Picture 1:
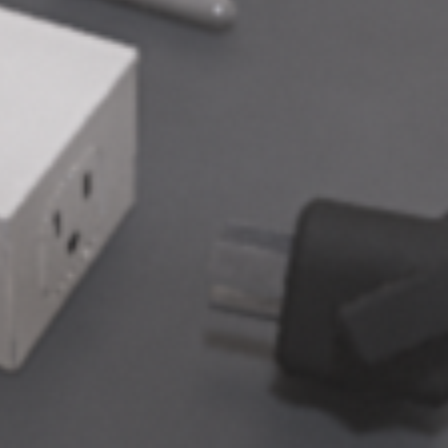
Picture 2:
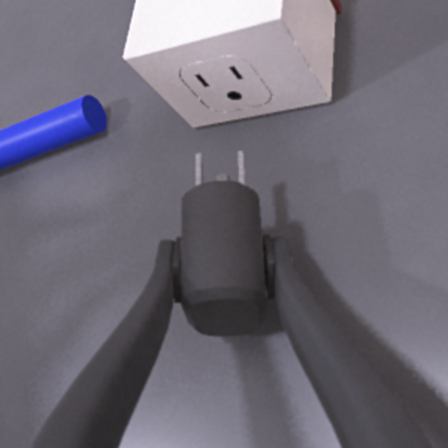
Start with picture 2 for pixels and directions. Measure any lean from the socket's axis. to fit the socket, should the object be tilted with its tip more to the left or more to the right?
right
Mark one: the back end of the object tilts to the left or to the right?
right
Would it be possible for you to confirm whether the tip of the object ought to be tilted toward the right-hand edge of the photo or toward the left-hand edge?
It ought to be tilted toward the right-hand edge.
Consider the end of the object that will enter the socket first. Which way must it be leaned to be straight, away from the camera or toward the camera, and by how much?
Toward the camera, 6°
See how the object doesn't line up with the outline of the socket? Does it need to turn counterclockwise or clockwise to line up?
counterclockwise
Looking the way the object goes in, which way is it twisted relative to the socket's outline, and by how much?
Clockwise, 24°
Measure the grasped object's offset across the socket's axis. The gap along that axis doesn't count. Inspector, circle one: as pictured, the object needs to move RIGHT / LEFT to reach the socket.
Left
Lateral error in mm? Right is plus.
1.9 mm
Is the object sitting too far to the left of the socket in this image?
No
